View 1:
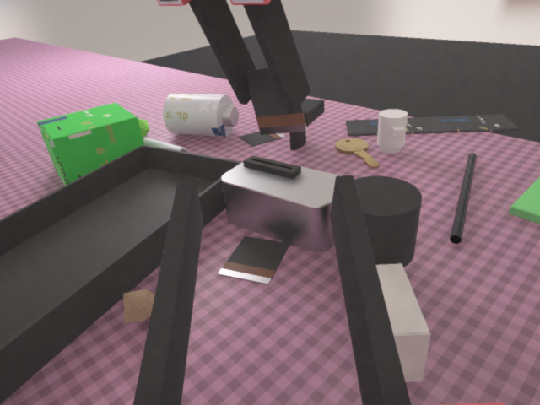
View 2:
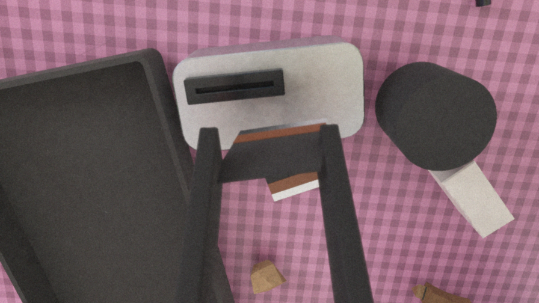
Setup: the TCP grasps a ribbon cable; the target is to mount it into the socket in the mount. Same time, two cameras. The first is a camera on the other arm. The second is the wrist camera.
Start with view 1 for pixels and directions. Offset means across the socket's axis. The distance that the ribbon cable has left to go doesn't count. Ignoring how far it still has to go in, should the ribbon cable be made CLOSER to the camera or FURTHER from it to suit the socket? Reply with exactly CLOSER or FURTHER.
FURTHER
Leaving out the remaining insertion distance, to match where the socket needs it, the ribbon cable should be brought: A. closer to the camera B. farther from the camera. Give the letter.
B
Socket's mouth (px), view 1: [271, 163]
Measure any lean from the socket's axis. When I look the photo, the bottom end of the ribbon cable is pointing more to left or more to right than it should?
right
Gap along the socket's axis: 25.0 mm
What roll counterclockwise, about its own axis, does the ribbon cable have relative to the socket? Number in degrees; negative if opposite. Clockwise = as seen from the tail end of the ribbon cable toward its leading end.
6
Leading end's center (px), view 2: [282, 126]
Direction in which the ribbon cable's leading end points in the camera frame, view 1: [0.25, 0.86, 0.44]
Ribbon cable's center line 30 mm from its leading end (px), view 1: [269, 76]
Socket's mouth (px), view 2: [234, 87]
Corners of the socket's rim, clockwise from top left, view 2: [195, 89], [273, 81], [274, 86], [196, 94]
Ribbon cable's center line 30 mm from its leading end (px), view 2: [266, 169]
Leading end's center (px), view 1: [283, 133]
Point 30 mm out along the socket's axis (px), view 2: [227, 109]
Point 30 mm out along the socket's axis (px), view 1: [267, 115]
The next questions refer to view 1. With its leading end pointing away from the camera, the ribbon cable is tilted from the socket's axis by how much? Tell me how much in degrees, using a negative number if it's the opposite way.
-4
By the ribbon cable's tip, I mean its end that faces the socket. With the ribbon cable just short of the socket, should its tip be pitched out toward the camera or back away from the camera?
Back away from the camera
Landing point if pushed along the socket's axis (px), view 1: [285, 174]
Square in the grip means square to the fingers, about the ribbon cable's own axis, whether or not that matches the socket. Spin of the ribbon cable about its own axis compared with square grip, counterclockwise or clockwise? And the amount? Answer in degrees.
Counterclockwise, 11°
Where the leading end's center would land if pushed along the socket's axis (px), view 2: [280, 105]
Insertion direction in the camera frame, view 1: [0.08, 0.85, 0.51]
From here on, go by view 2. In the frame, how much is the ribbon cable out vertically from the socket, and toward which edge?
6.8 mm, toward the bottom edge
